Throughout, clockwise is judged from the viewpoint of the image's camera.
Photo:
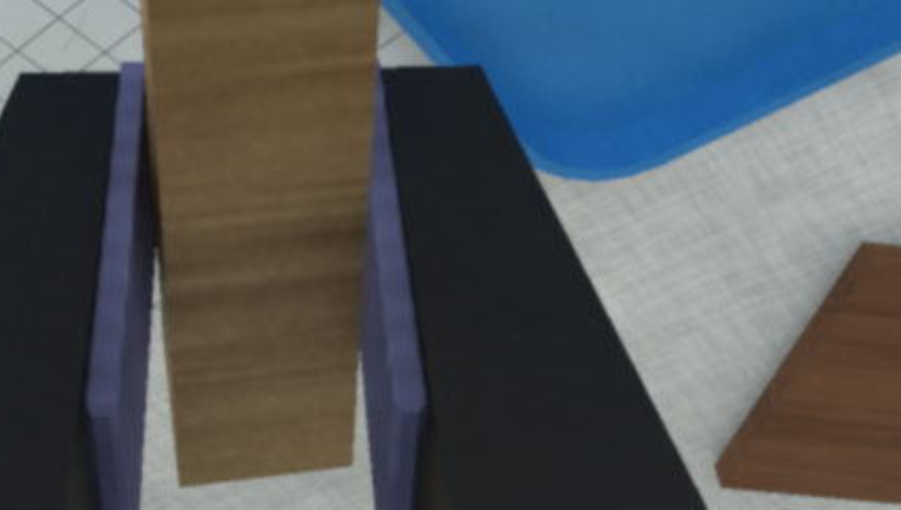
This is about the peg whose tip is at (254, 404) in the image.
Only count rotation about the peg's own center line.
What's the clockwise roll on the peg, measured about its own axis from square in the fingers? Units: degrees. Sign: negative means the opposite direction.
-7
